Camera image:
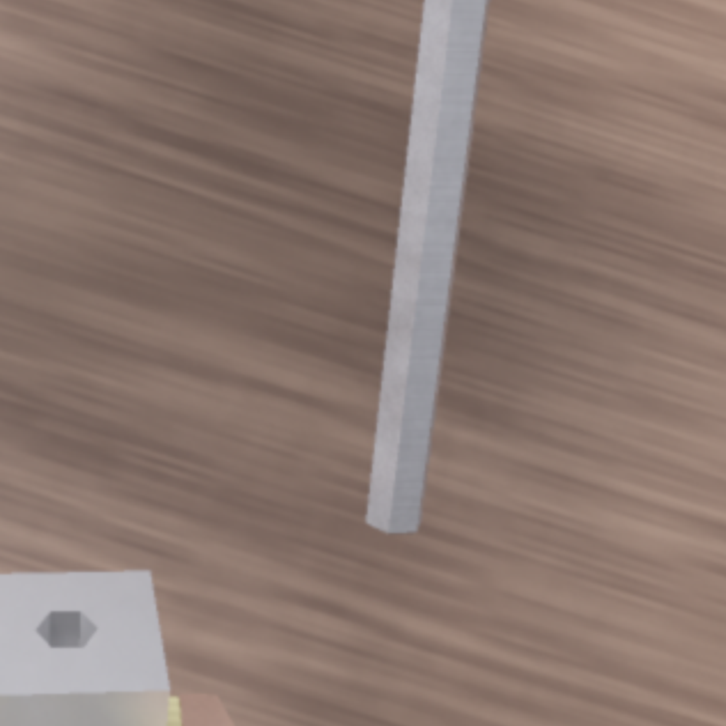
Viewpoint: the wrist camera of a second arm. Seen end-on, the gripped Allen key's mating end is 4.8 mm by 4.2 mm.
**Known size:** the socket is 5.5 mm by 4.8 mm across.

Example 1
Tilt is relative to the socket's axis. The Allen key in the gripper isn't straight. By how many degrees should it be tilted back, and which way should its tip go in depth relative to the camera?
10.3°, tip away from the camera
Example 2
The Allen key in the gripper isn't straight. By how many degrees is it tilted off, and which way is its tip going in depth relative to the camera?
10.3°, tip toward the camera
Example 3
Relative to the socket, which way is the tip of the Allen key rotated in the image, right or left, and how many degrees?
Right, 2.8 degrees
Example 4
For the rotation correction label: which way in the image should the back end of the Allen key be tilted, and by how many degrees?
Right, 2.8°
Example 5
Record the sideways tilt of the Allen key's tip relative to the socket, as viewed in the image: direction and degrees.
Right, 2.8°
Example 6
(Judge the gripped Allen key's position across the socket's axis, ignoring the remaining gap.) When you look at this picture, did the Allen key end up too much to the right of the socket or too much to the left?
right
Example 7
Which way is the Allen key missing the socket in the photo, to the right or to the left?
It's missing it to the right.
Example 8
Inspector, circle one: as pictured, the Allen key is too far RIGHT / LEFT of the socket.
Right
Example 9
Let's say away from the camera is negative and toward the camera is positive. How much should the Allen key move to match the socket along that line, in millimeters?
+5.3 mm
